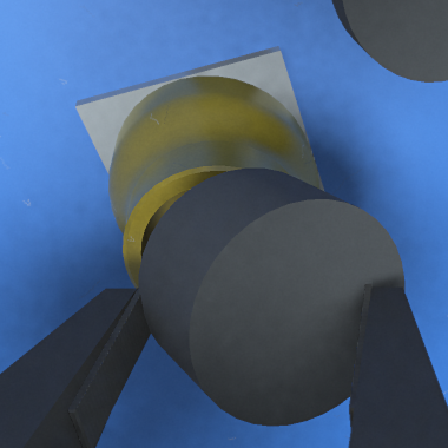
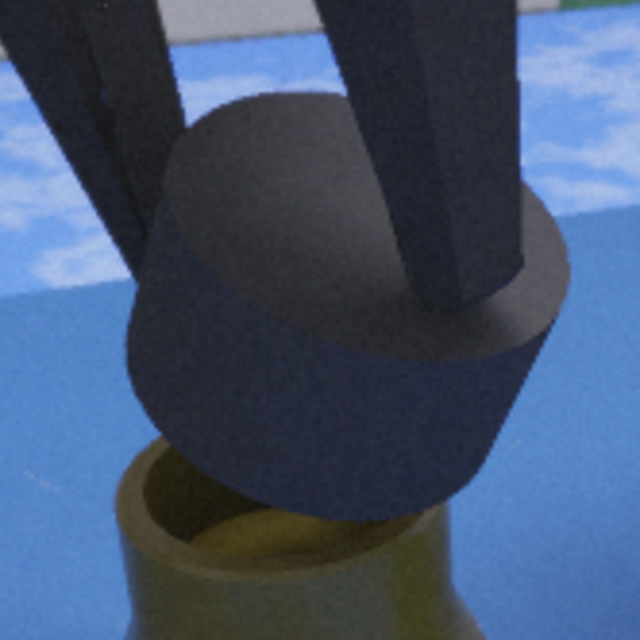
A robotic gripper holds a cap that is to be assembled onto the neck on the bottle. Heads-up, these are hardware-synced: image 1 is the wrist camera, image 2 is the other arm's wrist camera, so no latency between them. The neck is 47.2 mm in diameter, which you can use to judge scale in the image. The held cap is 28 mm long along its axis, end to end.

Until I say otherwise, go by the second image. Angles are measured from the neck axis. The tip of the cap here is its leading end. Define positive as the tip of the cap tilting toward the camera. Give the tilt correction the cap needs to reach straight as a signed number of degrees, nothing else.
16

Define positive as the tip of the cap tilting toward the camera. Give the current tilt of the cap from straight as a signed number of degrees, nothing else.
-16

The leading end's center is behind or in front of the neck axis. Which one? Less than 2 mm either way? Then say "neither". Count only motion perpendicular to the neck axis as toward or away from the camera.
in front

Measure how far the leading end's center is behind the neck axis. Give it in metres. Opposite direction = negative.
-0.003

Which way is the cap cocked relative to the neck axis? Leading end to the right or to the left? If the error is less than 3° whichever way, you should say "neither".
left

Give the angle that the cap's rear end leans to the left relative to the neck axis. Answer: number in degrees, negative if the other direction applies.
-18
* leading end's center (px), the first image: (247, 274)
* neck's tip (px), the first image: (222, 255)
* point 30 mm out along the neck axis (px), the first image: (226, 316)
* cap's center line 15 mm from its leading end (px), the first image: (278, 296)
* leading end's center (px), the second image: (313, 375)
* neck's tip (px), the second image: (280, 476)
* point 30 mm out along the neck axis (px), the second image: (260, 283)
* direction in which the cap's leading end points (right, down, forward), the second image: [-0.25, 0.70, 0.67]
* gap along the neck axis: 0.017 m
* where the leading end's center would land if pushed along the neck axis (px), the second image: (322, 482)
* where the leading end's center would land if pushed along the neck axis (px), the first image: (244, 242)

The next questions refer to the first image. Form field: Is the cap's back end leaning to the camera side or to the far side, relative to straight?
The back end leans 6° to the camera side.

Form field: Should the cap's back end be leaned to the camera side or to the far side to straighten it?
The back end should be leaned 6° to the far side.

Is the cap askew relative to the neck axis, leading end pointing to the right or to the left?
left

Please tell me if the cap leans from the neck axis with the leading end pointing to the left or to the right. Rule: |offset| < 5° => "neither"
left

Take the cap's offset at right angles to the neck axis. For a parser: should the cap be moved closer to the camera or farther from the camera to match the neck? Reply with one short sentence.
It should be moved farther from the camera.

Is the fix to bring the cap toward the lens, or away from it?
Away from the lens, 3 mm.
